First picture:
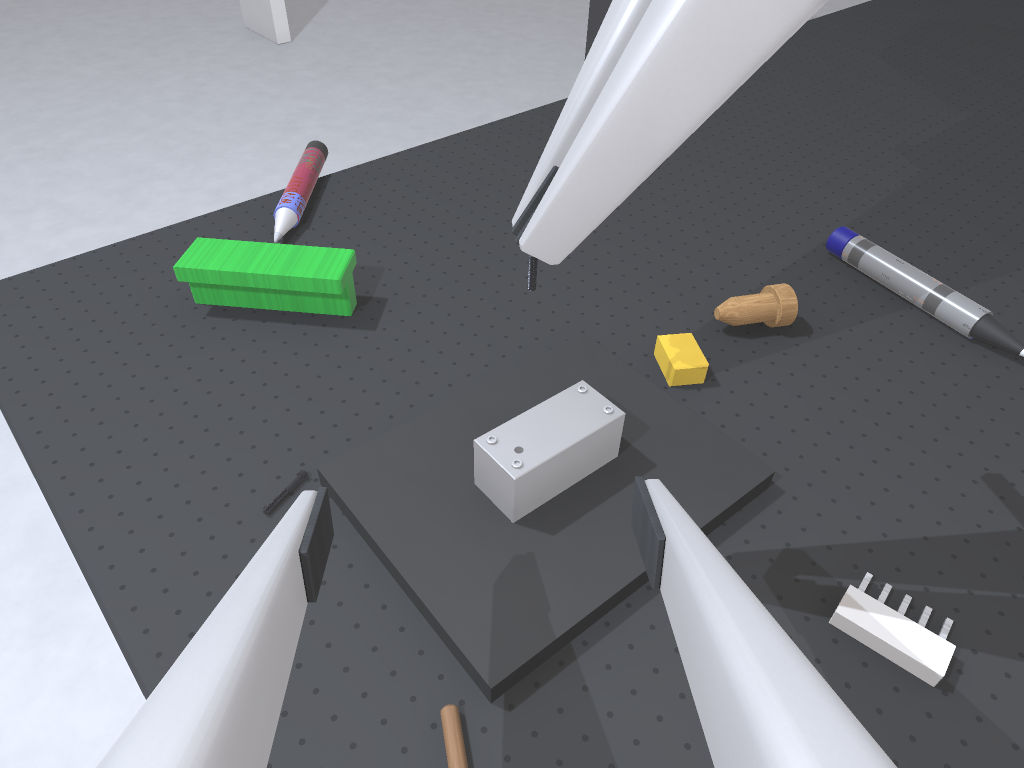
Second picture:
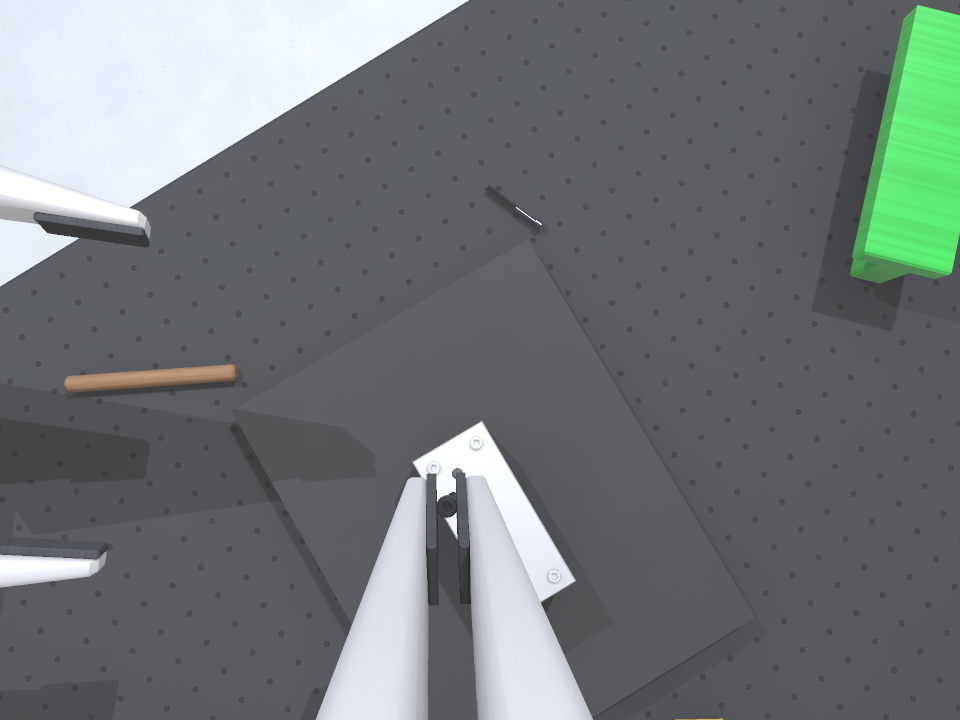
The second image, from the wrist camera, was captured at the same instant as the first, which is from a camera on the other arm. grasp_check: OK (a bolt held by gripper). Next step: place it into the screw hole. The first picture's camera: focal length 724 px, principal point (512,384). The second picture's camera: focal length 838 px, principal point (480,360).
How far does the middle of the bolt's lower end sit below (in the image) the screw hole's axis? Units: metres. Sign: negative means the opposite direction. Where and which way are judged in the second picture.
+0.002
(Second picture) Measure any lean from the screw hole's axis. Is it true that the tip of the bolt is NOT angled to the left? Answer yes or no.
yes
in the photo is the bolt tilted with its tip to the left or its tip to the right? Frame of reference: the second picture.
right
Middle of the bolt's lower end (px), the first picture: (531,288)
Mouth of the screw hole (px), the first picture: (518,449)
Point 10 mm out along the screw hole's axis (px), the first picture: (519,433)
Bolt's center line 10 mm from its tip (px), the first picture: (533,264)
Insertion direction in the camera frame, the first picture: [-0.02, 0.74, 0.67]
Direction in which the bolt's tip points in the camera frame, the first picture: [-0.02, 0.72, 0.70]
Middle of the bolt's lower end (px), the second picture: (453,497)
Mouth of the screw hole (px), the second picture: (457,473)
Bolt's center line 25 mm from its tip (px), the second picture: (447,506)
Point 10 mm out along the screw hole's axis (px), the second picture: (457,475)
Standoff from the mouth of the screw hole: 0.081 m
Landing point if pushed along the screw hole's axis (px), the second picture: (457,479)
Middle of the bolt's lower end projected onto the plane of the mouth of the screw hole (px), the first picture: (523,449)
